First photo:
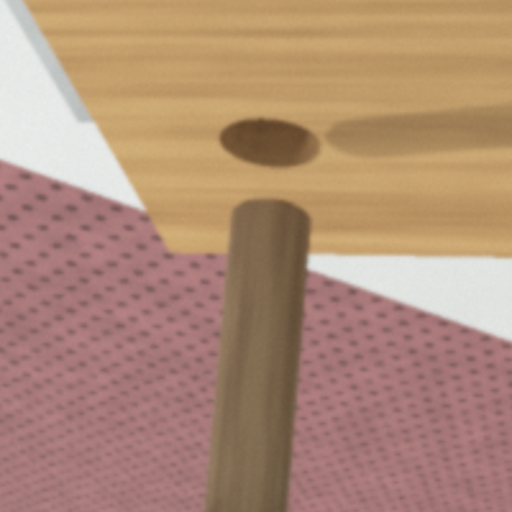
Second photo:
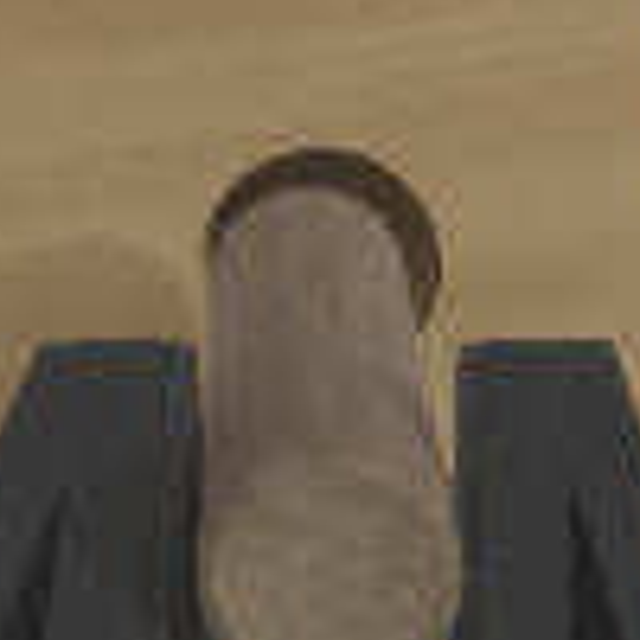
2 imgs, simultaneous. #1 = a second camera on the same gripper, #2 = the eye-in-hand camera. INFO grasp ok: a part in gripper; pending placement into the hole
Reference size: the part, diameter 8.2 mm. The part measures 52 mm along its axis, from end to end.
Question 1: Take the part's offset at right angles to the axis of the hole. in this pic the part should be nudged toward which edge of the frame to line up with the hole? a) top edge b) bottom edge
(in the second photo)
b
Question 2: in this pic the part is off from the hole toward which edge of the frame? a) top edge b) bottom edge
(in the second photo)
a
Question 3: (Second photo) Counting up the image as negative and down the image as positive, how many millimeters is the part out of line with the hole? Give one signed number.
-1 mm
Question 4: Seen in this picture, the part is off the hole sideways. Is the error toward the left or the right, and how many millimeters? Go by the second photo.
Toward the left, 1 mm
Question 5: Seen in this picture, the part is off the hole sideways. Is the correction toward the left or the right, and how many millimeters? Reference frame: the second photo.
Toward the right, 1 mm
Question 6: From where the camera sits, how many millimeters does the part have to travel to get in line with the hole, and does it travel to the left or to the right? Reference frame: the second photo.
1 mm, to the right
